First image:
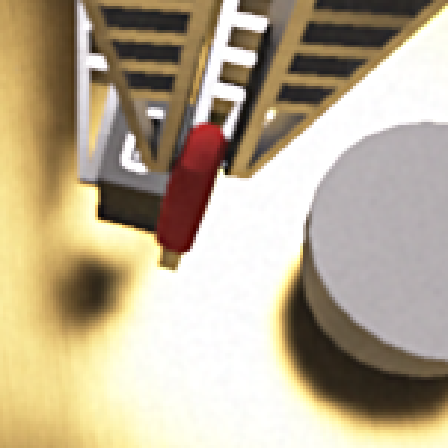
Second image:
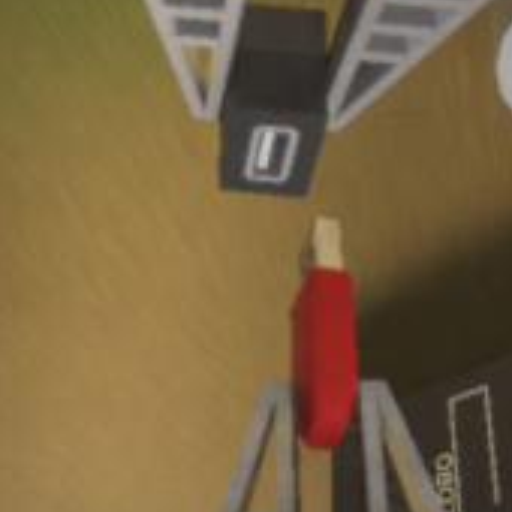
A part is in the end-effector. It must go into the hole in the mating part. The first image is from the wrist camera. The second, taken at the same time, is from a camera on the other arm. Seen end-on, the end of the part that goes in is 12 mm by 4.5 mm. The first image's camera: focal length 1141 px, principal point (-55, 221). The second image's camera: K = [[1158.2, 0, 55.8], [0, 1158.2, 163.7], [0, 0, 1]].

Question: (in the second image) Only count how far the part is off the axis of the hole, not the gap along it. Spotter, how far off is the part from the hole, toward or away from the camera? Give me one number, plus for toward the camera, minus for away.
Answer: -24 mm
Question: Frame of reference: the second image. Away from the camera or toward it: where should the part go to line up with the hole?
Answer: Toward it
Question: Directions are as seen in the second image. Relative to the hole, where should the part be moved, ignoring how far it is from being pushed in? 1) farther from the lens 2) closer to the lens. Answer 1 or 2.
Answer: 2
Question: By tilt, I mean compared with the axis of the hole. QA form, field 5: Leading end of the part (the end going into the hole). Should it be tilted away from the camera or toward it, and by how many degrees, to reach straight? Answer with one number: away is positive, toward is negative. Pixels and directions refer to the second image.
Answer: -5°
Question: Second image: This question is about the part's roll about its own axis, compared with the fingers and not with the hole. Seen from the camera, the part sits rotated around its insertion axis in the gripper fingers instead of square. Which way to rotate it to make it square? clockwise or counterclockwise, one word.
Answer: counterclockwise
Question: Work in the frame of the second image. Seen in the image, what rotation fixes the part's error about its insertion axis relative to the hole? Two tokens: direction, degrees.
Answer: anticlockwise 5
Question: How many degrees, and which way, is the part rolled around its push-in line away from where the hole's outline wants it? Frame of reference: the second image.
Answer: 5° clockwise.
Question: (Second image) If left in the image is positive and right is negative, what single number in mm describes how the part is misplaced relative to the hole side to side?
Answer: -8 mm
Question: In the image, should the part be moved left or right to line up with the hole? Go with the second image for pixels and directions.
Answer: Left
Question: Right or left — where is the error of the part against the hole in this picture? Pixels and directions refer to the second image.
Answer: Right
